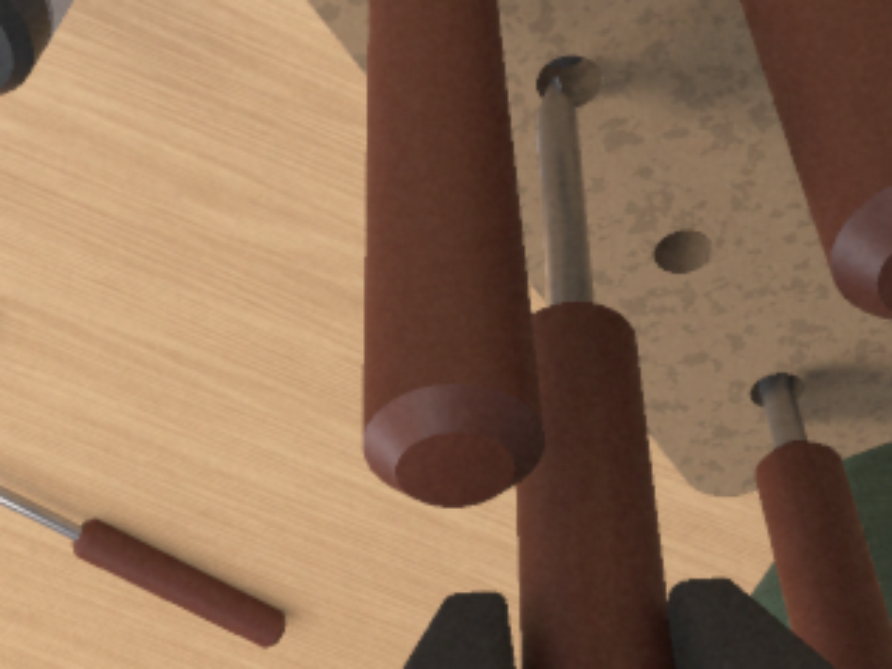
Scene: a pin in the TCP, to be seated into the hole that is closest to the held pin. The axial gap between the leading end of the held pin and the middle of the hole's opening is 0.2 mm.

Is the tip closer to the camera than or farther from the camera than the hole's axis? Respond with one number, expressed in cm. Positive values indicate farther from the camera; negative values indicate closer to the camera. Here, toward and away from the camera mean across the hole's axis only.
-0.1
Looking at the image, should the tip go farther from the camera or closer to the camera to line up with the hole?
farther
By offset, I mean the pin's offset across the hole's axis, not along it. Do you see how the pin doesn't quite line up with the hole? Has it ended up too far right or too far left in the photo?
It's ended up too far left.
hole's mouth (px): x=569, y=82
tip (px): x=554, y=79
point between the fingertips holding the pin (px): x=587, y=634
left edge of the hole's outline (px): x=536, y=88
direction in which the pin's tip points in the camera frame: [0.02, -0.68, 0.74]
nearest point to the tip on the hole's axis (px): x=569, y=83
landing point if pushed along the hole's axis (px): x=554, y=78
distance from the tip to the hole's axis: 0.2 cm
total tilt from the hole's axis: 3°
